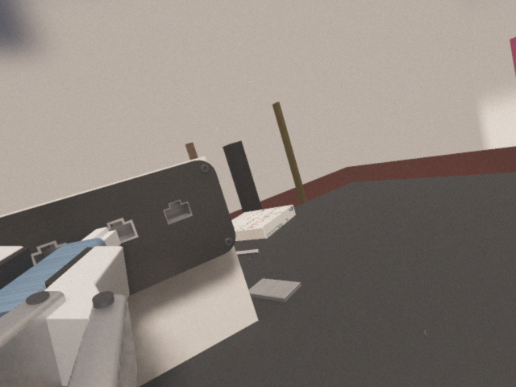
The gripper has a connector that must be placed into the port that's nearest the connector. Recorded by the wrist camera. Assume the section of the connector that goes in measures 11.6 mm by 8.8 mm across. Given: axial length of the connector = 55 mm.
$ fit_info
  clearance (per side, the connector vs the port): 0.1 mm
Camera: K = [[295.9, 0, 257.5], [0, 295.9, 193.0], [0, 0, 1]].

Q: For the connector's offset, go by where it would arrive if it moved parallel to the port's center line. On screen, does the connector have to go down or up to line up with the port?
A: Up
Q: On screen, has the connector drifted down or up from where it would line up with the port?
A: Down
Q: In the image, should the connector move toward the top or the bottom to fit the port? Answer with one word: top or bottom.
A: top
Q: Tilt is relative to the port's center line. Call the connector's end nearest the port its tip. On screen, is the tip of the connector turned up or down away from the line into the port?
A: up
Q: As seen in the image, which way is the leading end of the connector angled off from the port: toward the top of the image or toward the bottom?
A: top
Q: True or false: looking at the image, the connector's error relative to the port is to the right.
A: False
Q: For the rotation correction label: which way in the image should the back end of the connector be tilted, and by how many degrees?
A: Right, 23°
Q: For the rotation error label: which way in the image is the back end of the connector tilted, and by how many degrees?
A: Left, 23°
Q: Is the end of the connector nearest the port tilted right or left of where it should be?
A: right
